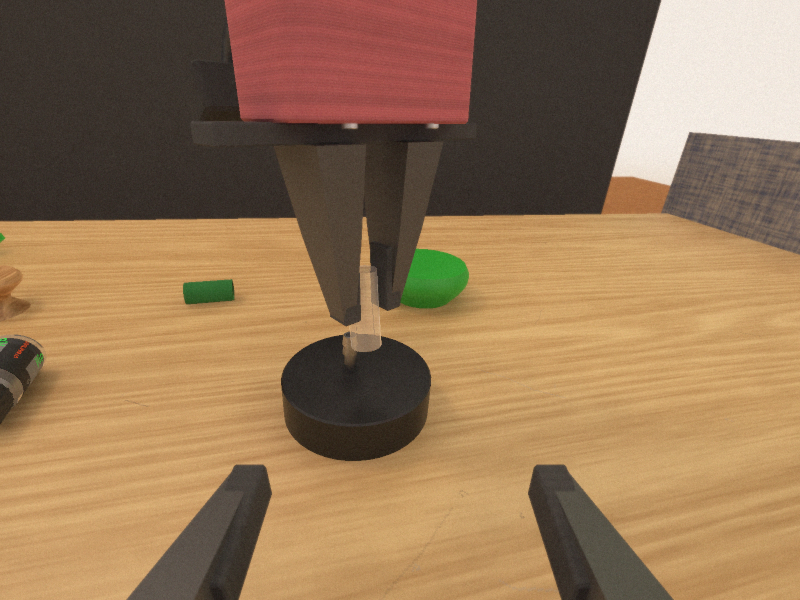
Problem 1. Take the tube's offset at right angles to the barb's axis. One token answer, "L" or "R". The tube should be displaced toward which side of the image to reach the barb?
L

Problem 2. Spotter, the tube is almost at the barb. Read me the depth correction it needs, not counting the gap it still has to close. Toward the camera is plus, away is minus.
-11.1 mm

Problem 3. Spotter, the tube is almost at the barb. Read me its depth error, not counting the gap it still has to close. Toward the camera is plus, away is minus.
+11.1 mm

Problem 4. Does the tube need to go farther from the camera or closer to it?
Farther from the camera, by 11.1 mm.

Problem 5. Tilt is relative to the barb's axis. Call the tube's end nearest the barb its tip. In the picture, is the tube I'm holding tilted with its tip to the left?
No

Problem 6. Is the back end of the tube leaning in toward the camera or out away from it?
away
